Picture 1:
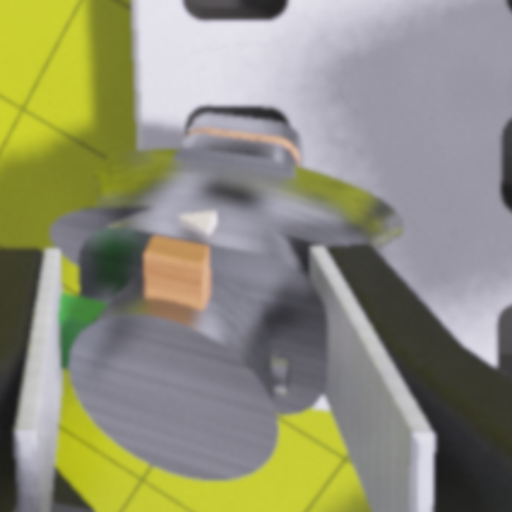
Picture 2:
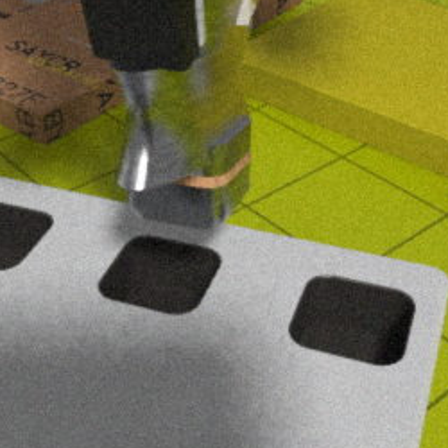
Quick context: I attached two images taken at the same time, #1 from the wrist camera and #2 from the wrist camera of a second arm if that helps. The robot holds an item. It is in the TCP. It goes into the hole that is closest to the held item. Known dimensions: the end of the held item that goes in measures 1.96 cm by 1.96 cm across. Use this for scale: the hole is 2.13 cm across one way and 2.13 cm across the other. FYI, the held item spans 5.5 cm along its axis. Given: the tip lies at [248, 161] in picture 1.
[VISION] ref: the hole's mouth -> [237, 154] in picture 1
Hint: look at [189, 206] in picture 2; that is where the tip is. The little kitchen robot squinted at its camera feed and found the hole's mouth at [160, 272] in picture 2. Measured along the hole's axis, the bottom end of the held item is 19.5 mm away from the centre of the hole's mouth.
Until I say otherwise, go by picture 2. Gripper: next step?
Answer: Tilt the item's tail end 12.5° closer to the camera, pivoting on its tip. Shift the item 6.3 mm left and 4.1 mm farther from the camera. Then push it straight in.
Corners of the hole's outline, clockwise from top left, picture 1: [186, 106], [288, 108], [290, 203], [189, 198]
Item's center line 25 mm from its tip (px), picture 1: [221, 239]
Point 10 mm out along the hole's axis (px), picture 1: [240, 175]
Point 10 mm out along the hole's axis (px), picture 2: [158, 234]
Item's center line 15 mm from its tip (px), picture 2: [189, 131]
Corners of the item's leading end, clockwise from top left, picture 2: [130, 217], [166, 185], [245, 197], [215, 231]
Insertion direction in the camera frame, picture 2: [0.02, 0.81, 0.59]
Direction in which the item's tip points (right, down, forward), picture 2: [0.00, 0.92, 0.40]
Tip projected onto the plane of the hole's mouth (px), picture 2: [192, 284]
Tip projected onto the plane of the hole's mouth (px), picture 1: [243, 121]

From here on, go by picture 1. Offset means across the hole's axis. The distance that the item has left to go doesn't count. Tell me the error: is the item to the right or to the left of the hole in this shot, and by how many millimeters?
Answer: To the right, 1.8 millimeters

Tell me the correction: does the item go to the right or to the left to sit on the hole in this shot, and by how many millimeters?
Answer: To the left, 1.8 millimeters

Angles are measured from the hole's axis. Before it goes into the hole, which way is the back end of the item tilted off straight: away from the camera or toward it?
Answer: The back end is tilted 2.3° away from the camera.
